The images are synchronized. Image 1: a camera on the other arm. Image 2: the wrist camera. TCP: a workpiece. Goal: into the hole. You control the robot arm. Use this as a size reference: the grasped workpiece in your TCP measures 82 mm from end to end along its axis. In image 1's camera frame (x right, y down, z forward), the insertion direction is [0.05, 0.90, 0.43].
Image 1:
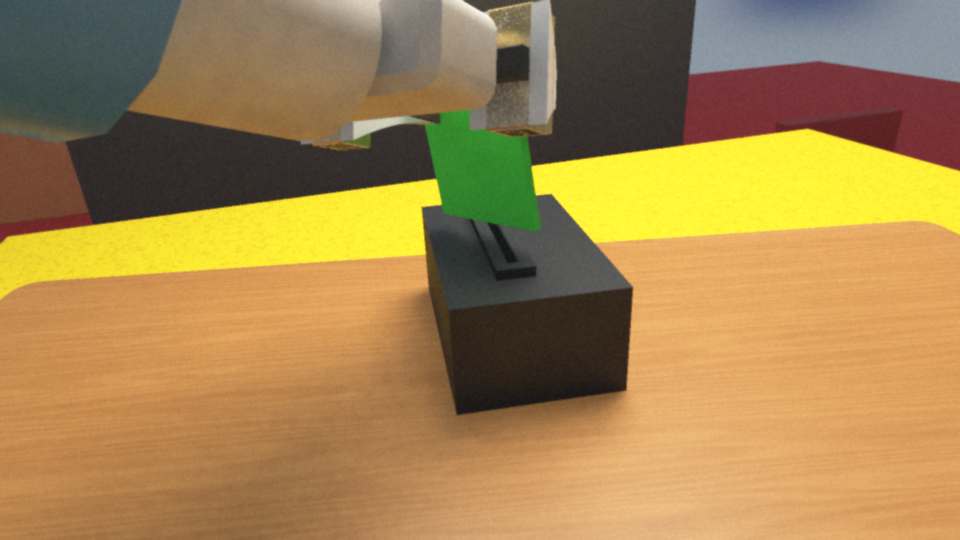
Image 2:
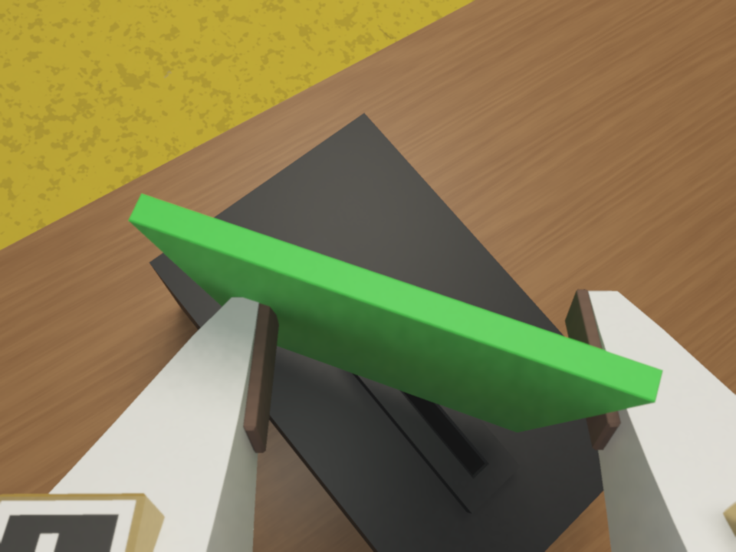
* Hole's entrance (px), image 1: (497, 233)
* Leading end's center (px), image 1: (488, 220)
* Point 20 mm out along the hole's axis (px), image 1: (496, 192)
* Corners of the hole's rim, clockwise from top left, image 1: (481, 210), (489, 209), (518, 261), (508, 262)
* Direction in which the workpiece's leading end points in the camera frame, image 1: [0.18, 0.92, 0.36]
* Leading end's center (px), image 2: (386, 376)
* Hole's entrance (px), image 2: (392, 365)
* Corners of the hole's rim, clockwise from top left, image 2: (303, 271), (316, 261), (485, 463), (473, 475)
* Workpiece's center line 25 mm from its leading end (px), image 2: (385, 361)
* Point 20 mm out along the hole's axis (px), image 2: (405, 351)
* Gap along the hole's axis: 7.3 mm
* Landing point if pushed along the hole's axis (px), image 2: (382, 380)
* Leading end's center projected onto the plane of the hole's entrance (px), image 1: (488, 235)
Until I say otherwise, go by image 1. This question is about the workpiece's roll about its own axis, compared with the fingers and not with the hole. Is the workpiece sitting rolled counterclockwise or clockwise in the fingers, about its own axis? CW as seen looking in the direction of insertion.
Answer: Clockwise
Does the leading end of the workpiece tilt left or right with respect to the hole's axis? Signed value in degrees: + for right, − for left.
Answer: 7.5
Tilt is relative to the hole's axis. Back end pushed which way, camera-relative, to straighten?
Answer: Toward the camera.
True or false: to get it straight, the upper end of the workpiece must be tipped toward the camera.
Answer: True
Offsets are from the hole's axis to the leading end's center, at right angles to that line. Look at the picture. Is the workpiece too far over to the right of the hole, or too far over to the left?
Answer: left
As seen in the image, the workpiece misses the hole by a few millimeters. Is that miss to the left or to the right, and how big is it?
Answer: To the left, 4.3 mm
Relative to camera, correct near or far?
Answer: Far
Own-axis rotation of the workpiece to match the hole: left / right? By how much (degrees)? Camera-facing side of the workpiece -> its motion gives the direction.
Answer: 29.8° left
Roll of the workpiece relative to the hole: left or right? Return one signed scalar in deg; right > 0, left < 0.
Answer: 29.8
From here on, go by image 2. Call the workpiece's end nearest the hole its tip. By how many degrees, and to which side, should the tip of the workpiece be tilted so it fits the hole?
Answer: 8.5° to the left
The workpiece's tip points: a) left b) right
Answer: b
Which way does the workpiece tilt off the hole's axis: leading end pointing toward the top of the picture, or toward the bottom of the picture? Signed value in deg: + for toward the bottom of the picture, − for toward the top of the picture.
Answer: -0.4
